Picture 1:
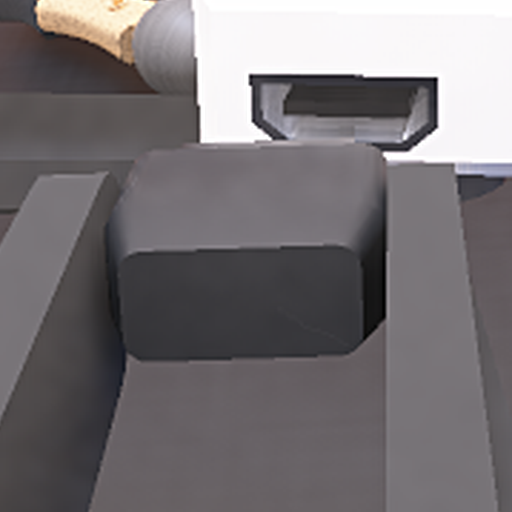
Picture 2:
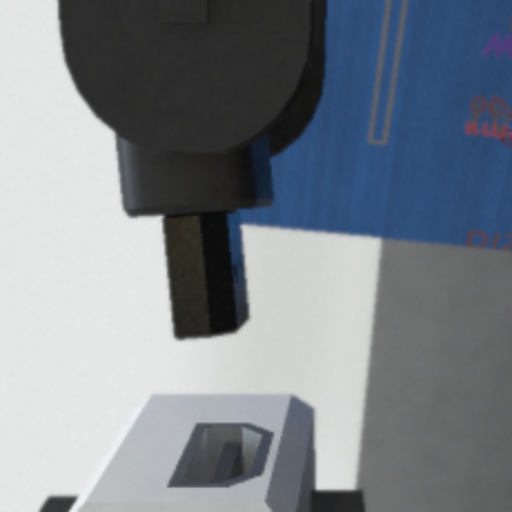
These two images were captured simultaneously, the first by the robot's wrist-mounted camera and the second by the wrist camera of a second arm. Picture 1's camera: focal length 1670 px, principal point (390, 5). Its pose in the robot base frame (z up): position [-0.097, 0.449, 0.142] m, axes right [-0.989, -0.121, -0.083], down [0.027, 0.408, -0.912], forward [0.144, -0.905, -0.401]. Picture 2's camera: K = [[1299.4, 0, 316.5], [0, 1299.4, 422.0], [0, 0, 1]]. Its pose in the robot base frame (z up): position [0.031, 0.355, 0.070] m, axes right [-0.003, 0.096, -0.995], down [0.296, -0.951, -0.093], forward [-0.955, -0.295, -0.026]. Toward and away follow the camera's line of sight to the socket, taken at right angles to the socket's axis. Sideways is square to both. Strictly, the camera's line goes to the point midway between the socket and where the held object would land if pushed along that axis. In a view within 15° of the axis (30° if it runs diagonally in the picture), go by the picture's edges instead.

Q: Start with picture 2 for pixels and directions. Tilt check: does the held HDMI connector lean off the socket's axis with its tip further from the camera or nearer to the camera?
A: nearer

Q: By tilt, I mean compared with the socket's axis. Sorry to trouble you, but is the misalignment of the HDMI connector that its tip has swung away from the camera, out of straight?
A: No

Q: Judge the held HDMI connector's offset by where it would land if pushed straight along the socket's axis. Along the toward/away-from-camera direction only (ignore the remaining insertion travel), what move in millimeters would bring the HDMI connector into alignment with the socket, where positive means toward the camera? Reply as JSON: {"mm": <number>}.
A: {"mm": -4}

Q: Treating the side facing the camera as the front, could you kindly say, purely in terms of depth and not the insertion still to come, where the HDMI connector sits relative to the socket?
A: In front of it

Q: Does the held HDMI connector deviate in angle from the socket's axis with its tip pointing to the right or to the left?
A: right

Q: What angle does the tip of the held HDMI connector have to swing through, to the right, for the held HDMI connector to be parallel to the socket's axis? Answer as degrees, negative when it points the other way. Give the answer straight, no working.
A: -3

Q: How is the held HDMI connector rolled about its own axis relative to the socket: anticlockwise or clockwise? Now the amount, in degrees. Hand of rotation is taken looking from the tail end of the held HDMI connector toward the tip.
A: anticlockwise, 1°
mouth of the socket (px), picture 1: (344, 113)
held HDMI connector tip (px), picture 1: (270, 165)
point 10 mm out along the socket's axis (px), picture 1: (325, 157)
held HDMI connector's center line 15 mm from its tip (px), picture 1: (256, 232)
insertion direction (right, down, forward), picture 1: [0.13, -0.30, 0.95]
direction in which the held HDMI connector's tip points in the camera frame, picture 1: [0.00, -0.23, 0.97]
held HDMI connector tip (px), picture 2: (215, 329)
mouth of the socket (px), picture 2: (225, 453)
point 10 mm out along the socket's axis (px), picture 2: (220, 336)
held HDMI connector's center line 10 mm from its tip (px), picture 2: (203, 199)
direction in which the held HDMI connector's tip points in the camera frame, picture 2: [0.08, 0.98, 0.16]
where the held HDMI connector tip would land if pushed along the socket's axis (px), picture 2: (222, 470)
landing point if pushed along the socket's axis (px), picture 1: (296, 114)

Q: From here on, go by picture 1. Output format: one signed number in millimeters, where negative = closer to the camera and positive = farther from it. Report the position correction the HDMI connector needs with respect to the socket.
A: -2

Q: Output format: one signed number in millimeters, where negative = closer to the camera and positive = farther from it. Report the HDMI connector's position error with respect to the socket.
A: 2
